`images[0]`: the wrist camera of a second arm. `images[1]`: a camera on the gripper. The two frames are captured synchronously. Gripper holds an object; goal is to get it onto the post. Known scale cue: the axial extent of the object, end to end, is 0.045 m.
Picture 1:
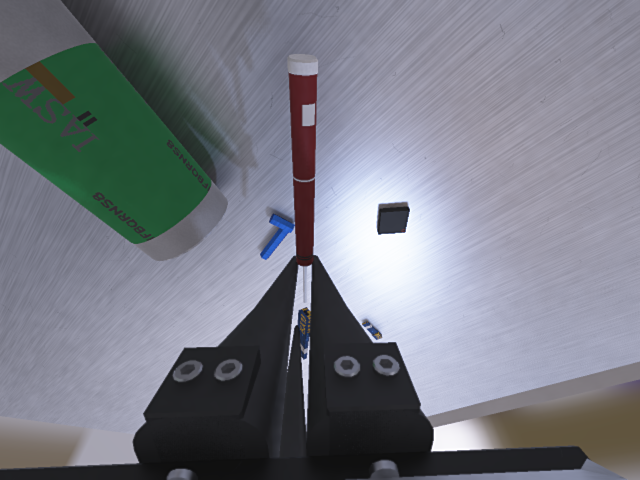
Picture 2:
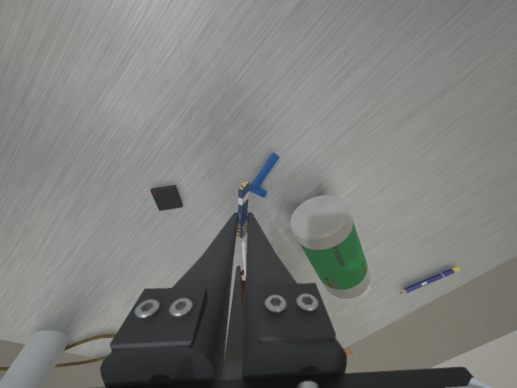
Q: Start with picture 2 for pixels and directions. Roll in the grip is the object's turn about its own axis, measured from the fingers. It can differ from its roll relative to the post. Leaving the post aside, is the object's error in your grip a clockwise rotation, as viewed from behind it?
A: Yes

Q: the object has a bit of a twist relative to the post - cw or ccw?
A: cw

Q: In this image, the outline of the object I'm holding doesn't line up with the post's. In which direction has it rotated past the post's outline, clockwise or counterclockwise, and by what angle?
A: Clockwise, 27°.

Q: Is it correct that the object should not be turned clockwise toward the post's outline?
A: Yes

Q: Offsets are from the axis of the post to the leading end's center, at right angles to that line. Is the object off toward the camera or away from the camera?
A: toward the camera

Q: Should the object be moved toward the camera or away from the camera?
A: away from the camera

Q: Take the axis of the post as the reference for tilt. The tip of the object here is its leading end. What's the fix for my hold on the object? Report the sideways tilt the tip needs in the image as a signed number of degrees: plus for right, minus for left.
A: 4°

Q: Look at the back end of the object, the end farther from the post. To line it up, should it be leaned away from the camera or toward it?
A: Away

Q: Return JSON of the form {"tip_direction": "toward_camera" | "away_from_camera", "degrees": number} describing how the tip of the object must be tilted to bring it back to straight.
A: {"tip_direction": "toward_camera", "degrees": 10}
